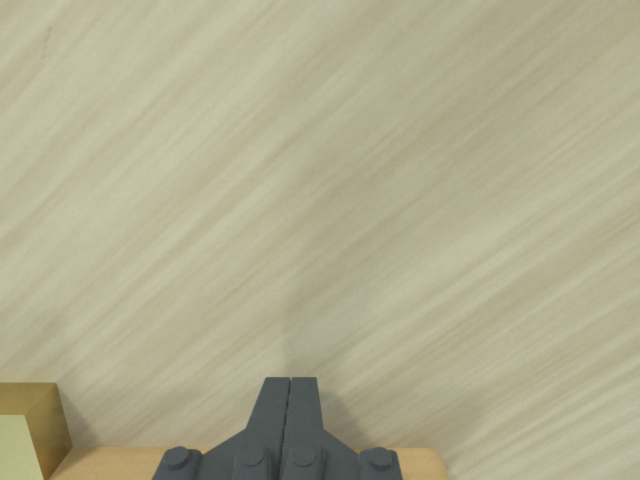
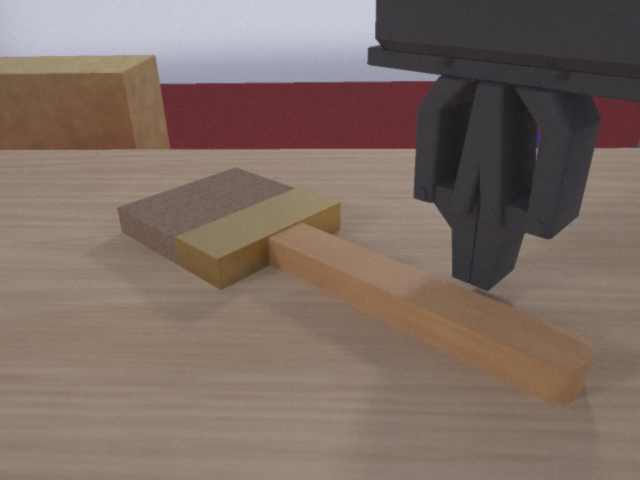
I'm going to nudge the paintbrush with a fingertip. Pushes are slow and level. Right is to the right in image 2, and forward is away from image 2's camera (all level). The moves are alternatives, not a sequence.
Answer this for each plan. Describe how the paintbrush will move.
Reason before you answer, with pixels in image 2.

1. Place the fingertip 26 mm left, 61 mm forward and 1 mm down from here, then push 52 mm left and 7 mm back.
Center of mass: (279, 240)
Path: (389, 205) to (272, 214)
Looking along the push, its line passes 26 mm right of the center of mass.
Pushing on the right turns it counterclockwise.
Answer: It slides, and turns counterclockwise by about 15° (seen from above).

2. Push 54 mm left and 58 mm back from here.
Center of mass: (279, 240)
Path: (483, 272) to (332, 391)
Looking along the push, its line passes 73 mm left of the center of mass.
Pushing on the left turns it clockwise.
Answer: It slides, and turns clockwise by about 35° (seen from above).

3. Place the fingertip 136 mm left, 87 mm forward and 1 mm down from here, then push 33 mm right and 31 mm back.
Center of mass: (279, 240)
Path: (161, 189) to (217, 214)
The line of the push goes through the center of mass.
That leaves almost no lever to turn it.
Answer: It slides along with almost no turn.

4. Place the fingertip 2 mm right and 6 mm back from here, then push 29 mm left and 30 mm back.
Center of mass: (279, 240)
Path: (494, 280) to (425, 337)
Looking along the push, its line passes 78 mm left of the center of mass.
Pushing on the left turns it clockwise.
Answer: It slides, and turns clockwise by about 20° (seen from above).

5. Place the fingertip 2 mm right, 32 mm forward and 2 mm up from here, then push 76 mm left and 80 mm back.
Center of mass: (279, 240)
Path: (468, 227) to (260, 363)
Looking along the push, its line passes 53 mm left of the center of mass.
Pushing on the left turns it clockwise.
Answer: It slides, and turns clockwise by about 45° (seen from above).

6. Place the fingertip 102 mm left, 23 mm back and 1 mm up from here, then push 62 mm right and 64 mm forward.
Center of mass: (279, 240)
Path: (180, 315) to (363, 223)
Looking along the push, its line passes 16 mm right of the center of mass.
Pushing on the right turns it counterclockwise.
Answer: It slides, and turns counterclockwise by about 30° (seen from above).
